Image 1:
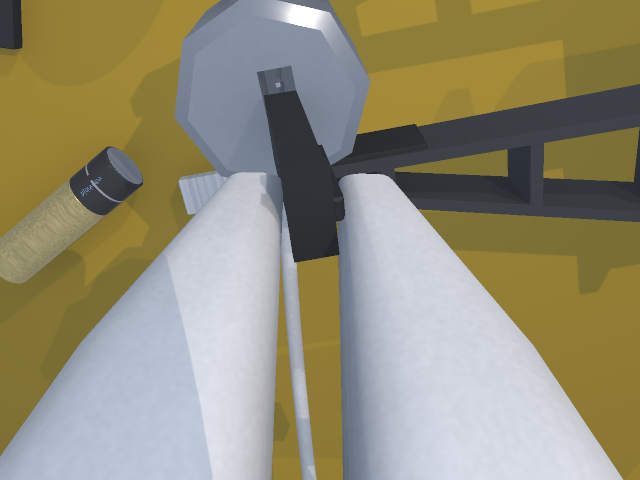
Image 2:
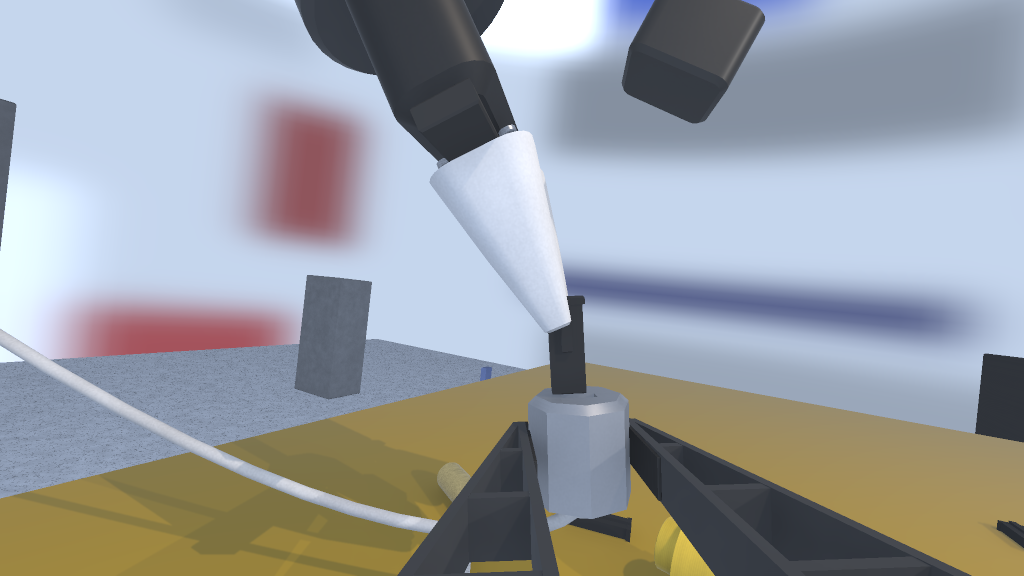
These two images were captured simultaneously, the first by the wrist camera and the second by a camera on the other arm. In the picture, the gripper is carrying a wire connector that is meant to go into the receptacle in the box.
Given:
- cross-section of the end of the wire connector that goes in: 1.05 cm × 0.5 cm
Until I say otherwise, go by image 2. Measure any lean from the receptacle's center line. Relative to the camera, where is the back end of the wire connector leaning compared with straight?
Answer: Toward the camera
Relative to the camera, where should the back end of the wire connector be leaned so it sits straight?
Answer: Away from the camera
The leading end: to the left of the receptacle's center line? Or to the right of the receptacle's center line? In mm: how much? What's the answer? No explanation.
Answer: left, 3.0 mm
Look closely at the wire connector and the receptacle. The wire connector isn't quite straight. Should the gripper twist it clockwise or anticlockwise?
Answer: anticlockwise
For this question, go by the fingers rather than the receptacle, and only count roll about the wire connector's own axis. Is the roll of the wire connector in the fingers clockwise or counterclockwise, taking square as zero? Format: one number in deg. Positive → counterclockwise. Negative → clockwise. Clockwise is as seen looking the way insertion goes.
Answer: 7
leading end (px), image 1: [284, 124]
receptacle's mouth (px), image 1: [281, 103]
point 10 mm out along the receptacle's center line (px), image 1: [280, 124]
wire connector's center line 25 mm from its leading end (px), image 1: [305, 196]
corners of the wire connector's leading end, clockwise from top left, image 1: [263, 94], [295, 89], [304, 153], [273, 157]
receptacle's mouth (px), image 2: [578, 395]
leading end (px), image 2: [568, 391]
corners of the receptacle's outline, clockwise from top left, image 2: [560, 394], [593, 393], [597, 397], [562, 398]
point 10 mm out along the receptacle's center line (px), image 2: [577, 363]
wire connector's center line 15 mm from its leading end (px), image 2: [566, 344]
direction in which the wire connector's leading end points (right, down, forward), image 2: [0.07, 0.99, 0.10]
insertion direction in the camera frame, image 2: [0.03, 1.00, 0.00]
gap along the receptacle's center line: 1.3 mm
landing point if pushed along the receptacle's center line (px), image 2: [568, 395]
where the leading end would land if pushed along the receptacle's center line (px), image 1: [284, 122]
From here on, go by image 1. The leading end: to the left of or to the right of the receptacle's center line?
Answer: right
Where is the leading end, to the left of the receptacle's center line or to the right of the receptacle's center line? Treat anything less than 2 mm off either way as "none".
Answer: none
